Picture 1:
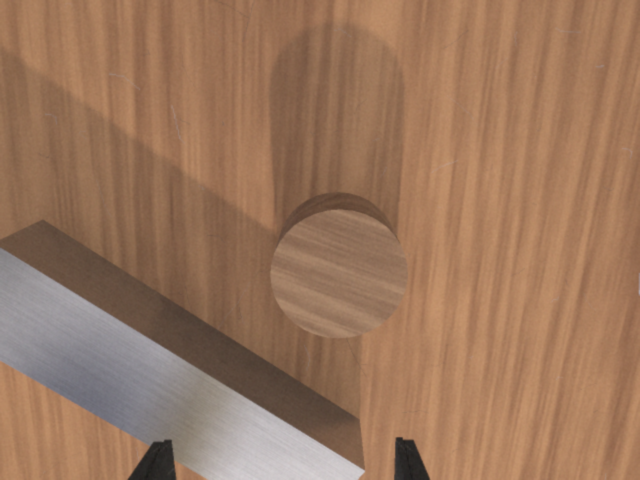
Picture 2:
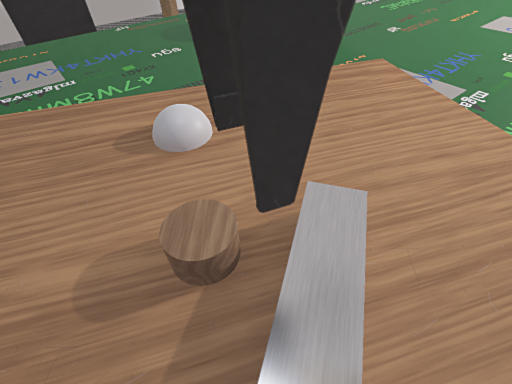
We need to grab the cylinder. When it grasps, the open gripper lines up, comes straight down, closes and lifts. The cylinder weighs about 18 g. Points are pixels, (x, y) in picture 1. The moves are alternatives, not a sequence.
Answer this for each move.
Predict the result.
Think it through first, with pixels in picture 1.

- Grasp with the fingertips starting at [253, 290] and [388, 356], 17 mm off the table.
Way in: clear.
The fingers overlap it by 7 mm from their tips.
They meet a corner or a slope.
That's too steep for friction to hold.
Answer: It slips out as the fingers close.

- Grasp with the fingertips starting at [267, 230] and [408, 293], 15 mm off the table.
Way in: clear.
The fingers overlap it by 10 mm from their tips.
Width at the pads: 39 mm
Once gripped, the pads press on it head-on.
Weight: about 18 g
Center of mass: [338, 262], 1 mm horizontally from the middle of where it's gripped
The pads can hold that.
Answer: It's held firmly, and lifts cleanly.

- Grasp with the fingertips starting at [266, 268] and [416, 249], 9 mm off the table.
Way in: clear.
The fingers overlap it by 15 mm from their tips.
Width at the pads: 39 mm
Once gripped, the pads press on it head-on.
Weight: about 18 g
Center of mass: [338, 262], 1 mm horizontally from the middle of where it's gripped
The pads can hold that.
Answer: It's held firmly, and lifts cleanly.
